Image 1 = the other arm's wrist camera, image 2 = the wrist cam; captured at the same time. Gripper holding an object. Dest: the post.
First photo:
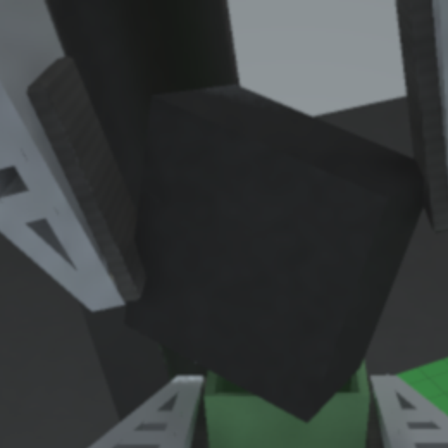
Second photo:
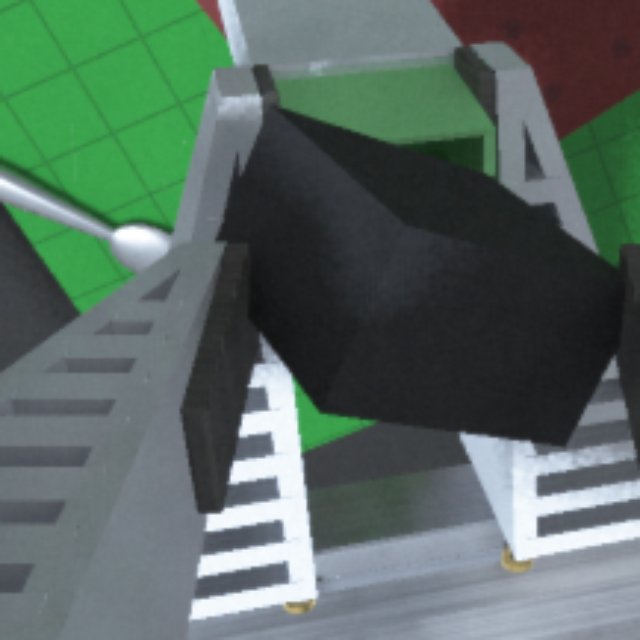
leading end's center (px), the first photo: (246, 347)
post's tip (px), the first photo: (286, 370)
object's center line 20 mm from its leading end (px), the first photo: (278, 225)
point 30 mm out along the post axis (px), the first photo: (285, 181)
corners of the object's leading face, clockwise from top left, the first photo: (123, 325), (197, 285), (360, 368), (307, 425)
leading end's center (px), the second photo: (354, 215)
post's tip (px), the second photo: (396, 187)
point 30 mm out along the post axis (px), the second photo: (459, 321)
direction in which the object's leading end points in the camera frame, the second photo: [-0.48, -0.46, 0.75]
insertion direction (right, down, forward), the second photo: [-0.24, -0.53, 0.81]
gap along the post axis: 5 mm
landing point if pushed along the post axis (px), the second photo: (347, 196)
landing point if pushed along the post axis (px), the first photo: (247, 373)

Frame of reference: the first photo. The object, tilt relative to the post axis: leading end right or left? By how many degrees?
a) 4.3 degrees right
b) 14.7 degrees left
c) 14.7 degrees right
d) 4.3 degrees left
b

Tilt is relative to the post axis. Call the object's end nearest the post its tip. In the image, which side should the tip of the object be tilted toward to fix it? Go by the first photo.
Right

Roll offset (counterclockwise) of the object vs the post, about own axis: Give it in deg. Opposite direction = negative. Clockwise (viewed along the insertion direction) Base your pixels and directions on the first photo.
-28.6

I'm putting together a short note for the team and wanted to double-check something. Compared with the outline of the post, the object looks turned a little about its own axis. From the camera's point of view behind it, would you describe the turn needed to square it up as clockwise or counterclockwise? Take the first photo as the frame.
Counterclockwise

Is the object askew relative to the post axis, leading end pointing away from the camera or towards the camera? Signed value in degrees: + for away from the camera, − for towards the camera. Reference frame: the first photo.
-1.0

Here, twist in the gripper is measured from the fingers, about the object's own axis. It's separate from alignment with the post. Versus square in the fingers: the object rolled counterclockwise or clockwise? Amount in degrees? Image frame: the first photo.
27.8 degrees clockwise
